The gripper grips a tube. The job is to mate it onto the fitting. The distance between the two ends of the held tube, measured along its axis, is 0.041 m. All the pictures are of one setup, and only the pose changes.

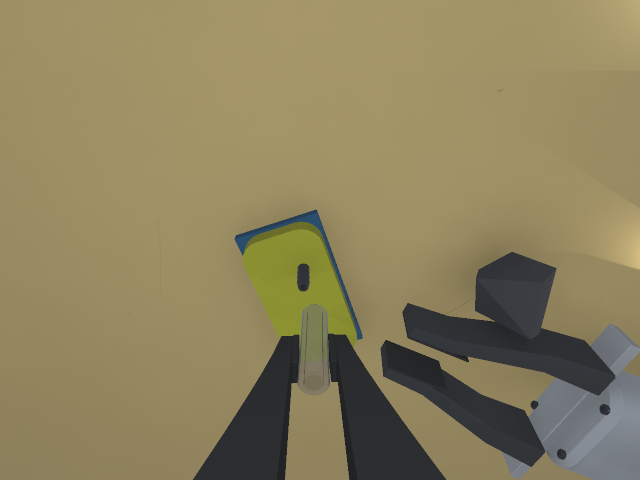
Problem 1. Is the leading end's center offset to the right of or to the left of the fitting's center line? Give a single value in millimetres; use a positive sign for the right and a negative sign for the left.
5.3
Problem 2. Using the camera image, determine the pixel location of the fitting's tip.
(303, 287)
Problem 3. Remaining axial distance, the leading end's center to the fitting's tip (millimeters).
20.8 mm

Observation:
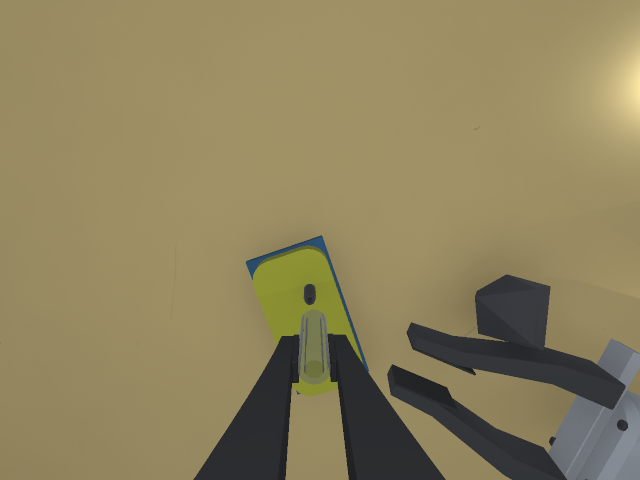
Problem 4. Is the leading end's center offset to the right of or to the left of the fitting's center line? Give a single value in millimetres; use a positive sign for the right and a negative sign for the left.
1.7
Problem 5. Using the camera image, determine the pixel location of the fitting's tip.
(309, 300)
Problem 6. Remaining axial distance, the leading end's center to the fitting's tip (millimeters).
26.7 mm

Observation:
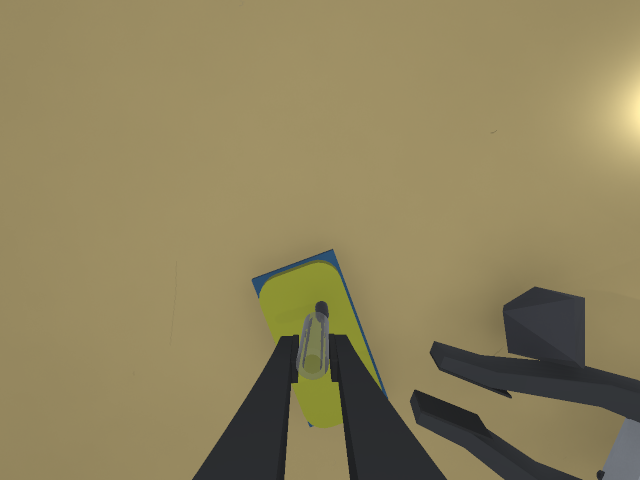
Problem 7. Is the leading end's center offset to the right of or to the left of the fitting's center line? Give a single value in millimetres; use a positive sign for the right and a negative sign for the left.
-2.9
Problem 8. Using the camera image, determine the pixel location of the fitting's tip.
(322, 317)
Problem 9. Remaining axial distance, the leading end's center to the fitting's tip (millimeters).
7.5 mm

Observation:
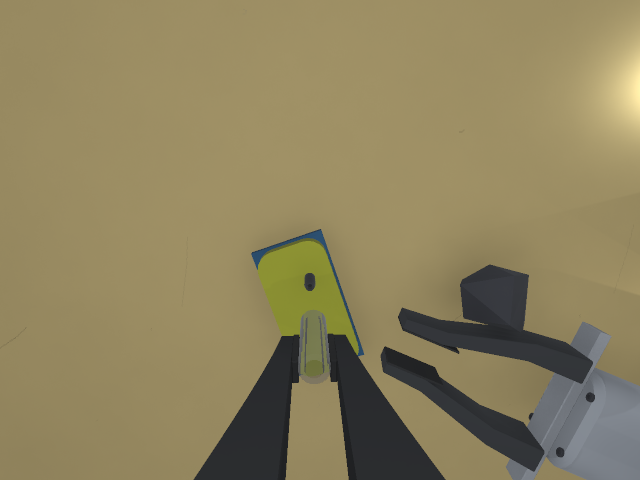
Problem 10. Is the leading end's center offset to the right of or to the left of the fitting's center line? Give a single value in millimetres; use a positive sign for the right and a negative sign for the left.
1.4
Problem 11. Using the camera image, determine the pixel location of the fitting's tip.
(309, 286)
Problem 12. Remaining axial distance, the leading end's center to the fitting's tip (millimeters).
48.3 mm

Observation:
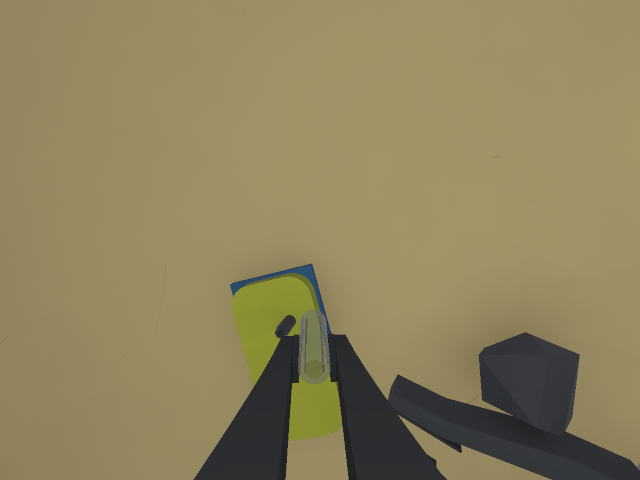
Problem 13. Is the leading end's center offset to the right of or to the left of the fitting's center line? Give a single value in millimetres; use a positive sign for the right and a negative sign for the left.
16.2
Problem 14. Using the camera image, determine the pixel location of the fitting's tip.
(280, 333)
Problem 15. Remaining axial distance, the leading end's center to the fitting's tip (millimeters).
3.6 mm

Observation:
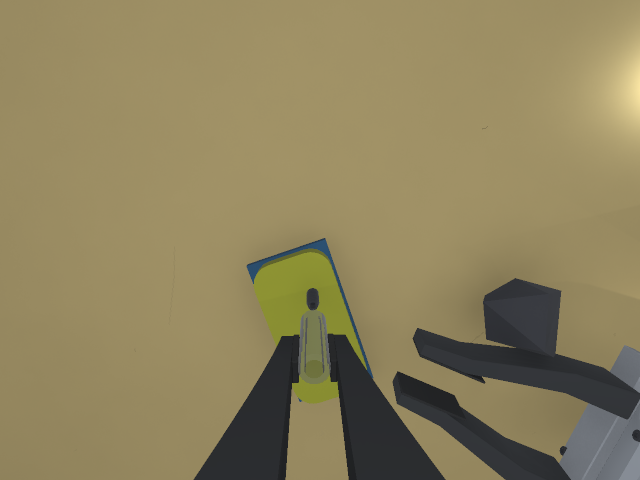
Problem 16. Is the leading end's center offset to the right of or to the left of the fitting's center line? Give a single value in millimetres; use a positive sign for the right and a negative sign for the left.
0.0
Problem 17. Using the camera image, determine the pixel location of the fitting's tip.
(312, 305)
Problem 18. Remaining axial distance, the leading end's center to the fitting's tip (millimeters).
19.7 mm
